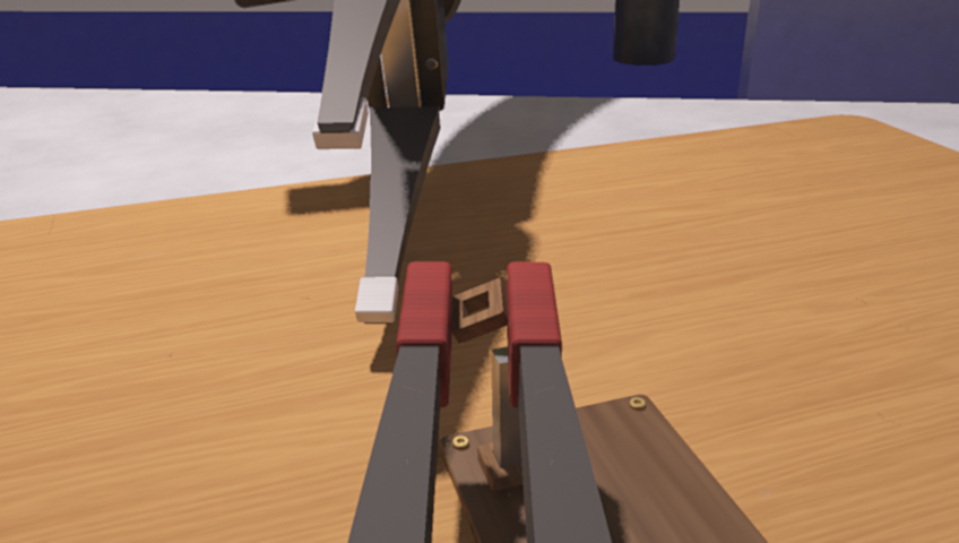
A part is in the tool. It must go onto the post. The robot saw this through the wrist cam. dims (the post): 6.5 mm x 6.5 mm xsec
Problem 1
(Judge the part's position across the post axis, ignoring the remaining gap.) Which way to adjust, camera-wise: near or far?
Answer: Near.
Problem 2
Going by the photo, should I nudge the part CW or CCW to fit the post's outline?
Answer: Nudge it 17° CCW.
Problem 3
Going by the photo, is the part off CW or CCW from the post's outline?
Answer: It's off 17° CW.
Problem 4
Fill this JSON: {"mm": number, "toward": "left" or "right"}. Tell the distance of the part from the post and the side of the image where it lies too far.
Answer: {"mm": 6, "toward": "left"}
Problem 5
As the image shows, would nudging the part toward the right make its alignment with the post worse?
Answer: No
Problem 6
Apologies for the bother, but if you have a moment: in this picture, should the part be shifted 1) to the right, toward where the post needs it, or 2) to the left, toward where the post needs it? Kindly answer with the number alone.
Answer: 1
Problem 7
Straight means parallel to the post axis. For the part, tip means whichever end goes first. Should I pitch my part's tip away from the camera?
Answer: No.
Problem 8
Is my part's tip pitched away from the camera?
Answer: Yes.
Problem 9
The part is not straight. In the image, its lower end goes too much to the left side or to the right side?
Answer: right
